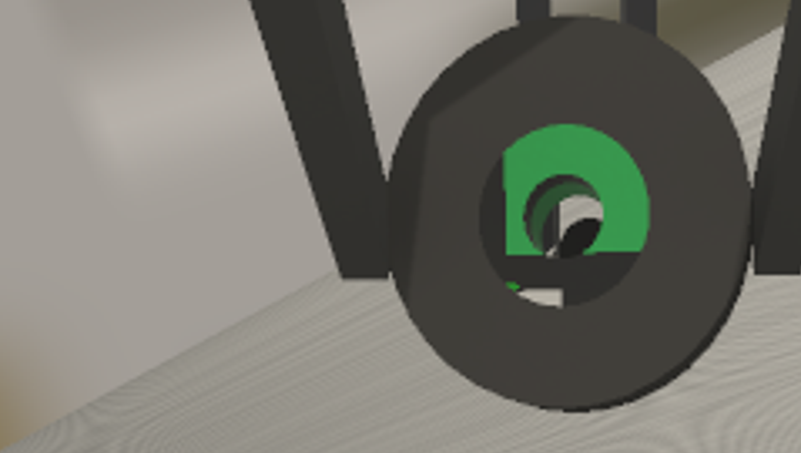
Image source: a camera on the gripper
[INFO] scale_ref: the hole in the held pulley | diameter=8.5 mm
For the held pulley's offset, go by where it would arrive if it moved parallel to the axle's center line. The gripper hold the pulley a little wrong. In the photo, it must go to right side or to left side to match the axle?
Right side
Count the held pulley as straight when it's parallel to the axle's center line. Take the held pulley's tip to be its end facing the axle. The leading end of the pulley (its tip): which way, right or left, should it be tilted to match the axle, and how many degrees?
Left, 9°
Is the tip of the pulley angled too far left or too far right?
Too far right
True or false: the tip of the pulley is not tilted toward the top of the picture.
True
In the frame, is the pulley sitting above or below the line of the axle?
Above
